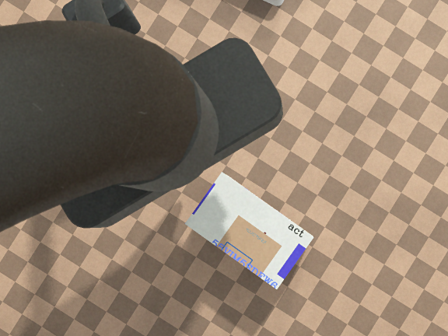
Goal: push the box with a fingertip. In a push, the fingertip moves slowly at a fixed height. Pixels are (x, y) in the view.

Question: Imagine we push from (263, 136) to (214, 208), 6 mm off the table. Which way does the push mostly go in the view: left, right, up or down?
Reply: down

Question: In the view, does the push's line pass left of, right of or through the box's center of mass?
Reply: Left of it

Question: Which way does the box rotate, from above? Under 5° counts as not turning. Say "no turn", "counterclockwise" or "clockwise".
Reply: counterclockwise
